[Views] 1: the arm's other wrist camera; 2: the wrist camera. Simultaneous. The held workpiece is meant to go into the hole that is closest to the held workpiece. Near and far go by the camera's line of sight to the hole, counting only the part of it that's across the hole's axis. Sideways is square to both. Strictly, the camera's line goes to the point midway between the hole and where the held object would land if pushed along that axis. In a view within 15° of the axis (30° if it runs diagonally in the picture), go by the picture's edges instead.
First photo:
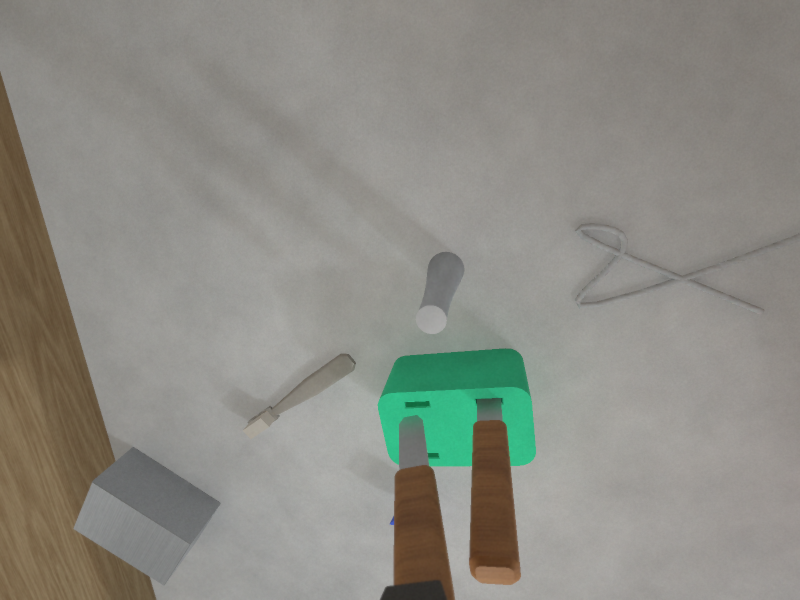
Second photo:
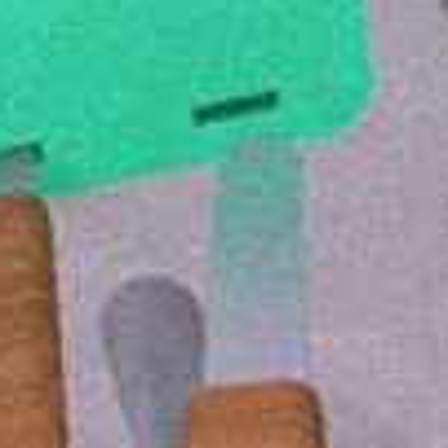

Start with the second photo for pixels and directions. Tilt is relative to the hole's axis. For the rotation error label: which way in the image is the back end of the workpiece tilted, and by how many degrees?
Left, 14.7°

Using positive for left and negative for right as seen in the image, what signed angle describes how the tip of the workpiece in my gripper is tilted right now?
-14.7°

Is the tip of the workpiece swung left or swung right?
It's swung right.

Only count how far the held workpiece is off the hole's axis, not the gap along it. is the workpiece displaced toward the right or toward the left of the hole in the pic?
toward the right

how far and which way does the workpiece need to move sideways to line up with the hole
1.7 mm left

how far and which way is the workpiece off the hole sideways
1.7 mm right

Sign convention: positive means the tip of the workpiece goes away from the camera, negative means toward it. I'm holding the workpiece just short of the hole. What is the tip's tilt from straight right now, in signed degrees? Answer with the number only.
-6.7

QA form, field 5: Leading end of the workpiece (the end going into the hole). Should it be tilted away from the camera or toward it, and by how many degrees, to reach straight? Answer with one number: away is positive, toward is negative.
6.7°

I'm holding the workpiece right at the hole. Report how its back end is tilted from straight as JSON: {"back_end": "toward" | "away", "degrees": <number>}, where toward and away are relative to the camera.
{"back_end": "away", "degrees": 6.7}
